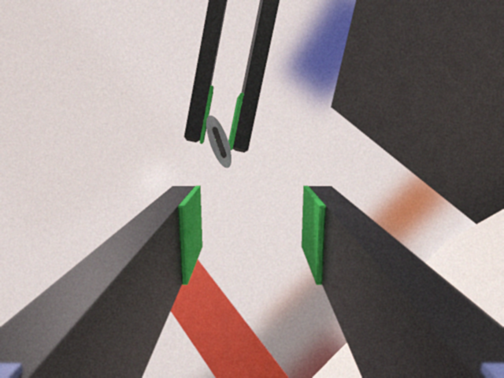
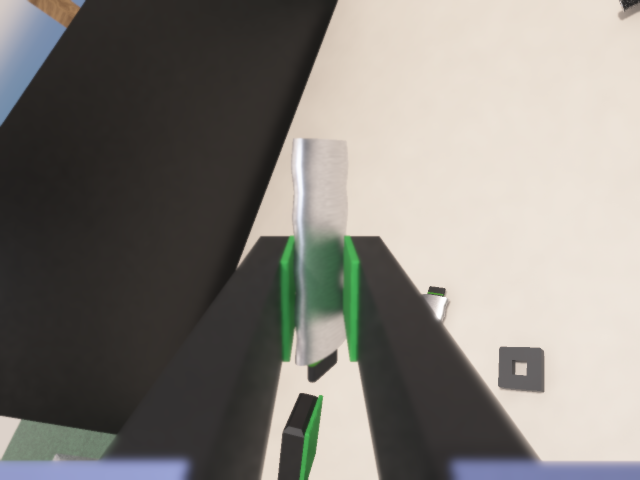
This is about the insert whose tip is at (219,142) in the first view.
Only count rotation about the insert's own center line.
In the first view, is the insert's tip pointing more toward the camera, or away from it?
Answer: toward

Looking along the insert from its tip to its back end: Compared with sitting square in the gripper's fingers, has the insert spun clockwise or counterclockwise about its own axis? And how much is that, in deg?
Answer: counterclockwise, 31°
